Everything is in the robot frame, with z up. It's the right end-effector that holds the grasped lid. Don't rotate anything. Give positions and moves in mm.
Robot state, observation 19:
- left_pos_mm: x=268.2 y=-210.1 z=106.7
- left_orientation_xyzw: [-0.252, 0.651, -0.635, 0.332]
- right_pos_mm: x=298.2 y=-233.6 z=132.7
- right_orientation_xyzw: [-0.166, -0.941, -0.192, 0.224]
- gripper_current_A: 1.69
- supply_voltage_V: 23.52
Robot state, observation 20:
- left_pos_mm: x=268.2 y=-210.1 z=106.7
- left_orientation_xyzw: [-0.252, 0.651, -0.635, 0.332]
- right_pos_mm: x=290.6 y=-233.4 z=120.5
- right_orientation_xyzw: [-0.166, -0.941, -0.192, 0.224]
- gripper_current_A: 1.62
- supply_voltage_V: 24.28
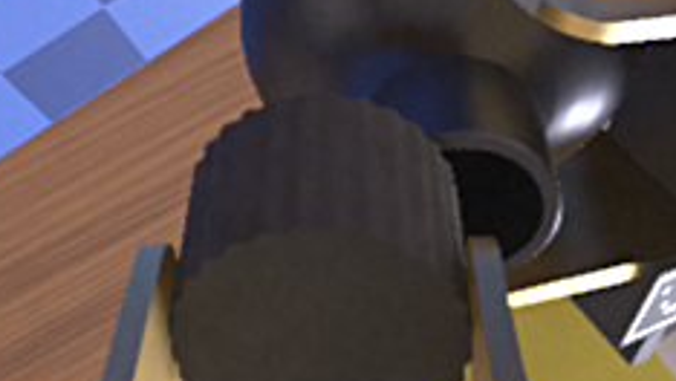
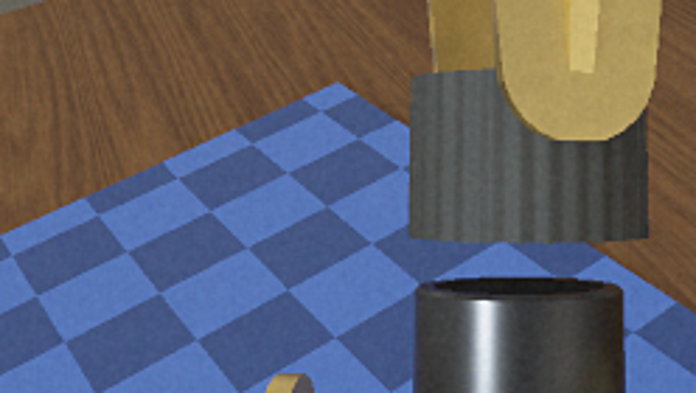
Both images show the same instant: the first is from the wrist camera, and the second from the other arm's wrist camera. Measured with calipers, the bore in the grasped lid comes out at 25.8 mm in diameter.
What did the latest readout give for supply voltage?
24.28 V
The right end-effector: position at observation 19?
x=298.2 y=-233.6 z=132.7
